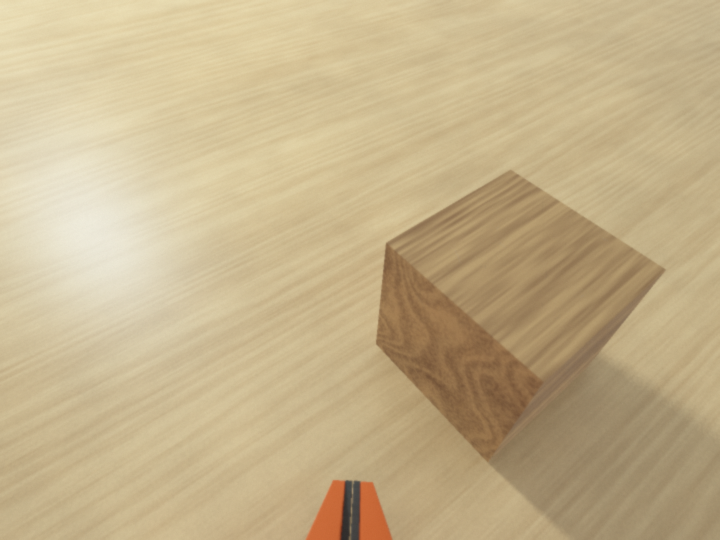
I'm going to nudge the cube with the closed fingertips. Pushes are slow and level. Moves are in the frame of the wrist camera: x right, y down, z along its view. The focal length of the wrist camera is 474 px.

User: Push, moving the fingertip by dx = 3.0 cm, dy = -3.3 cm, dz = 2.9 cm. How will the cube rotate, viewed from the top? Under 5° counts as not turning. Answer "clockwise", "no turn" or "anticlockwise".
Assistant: clockwise

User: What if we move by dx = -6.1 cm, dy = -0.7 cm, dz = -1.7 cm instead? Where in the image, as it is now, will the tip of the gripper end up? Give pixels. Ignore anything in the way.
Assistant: (69, 496)

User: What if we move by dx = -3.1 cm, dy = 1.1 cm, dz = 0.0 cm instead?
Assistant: (231, 536)

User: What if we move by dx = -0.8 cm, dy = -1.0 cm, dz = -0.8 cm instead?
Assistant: (317, 463)

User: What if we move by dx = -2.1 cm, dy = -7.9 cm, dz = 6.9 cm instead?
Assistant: (302, 212)

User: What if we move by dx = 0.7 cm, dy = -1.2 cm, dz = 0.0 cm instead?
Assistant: (381, 442)
